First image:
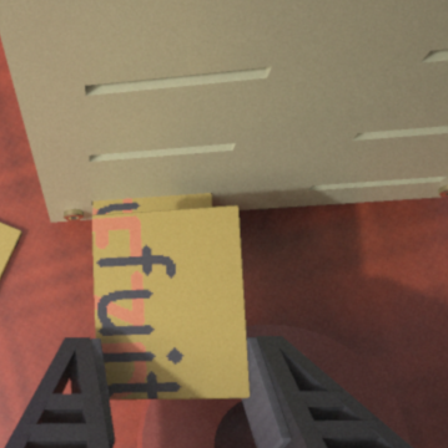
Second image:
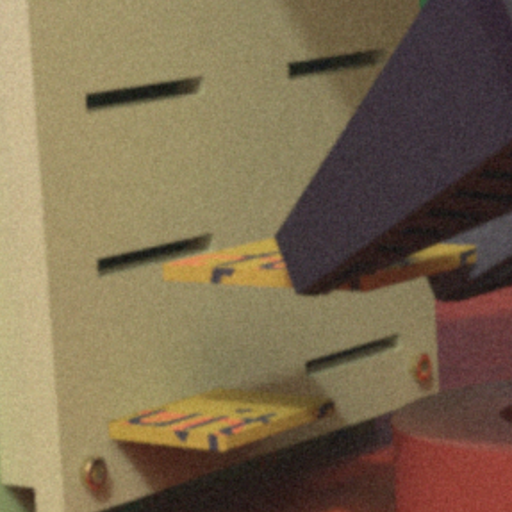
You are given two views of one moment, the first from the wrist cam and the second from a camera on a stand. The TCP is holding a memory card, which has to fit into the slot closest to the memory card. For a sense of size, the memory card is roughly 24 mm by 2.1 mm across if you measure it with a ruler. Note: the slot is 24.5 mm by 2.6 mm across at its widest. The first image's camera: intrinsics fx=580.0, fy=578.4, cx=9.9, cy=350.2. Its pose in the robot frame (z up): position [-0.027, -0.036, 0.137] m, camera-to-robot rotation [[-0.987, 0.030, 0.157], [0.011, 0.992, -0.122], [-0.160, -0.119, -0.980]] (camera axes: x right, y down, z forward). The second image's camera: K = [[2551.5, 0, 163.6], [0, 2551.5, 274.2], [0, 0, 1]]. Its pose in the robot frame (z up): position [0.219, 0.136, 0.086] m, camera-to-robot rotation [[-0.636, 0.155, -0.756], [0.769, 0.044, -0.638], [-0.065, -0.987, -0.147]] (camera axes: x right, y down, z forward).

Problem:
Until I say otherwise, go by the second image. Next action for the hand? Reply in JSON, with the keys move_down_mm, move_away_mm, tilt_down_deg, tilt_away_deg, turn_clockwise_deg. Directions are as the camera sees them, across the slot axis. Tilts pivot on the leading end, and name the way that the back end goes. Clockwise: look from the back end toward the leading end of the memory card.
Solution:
{"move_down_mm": 0.0, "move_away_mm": 0.0, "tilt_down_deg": 0, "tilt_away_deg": 0, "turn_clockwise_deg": 0}

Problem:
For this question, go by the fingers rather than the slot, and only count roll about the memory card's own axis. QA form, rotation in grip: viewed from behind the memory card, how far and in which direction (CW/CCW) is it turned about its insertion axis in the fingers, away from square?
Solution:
11° CCW

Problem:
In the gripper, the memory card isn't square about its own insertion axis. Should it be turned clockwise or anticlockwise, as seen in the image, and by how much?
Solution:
clockwise, 11°
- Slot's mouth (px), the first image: (160,152)
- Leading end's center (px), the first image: (162,212)
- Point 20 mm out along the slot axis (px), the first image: (165,264)
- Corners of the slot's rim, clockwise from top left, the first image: (88,155), (235,143), (232,150), (89,161)
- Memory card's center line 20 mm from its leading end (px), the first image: (168,327)
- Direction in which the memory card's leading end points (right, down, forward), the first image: [-0.01, -0.99, 0.12]
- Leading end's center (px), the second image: (220,258)
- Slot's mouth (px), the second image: (157,254)
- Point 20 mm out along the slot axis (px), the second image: (276,261)
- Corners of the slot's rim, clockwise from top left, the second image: (96,259), (213,232), (215,250), (98,278)
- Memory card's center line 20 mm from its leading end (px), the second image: (344,264)
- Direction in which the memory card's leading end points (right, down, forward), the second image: [-0.77, -0.04, 0.64]
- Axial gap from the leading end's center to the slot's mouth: 10.7 mm
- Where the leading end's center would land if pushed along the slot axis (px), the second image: (157,254)
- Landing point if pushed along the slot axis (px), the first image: (160,152)

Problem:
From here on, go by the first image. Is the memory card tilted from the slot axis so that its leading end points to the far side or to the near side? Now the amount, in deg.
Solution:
0°
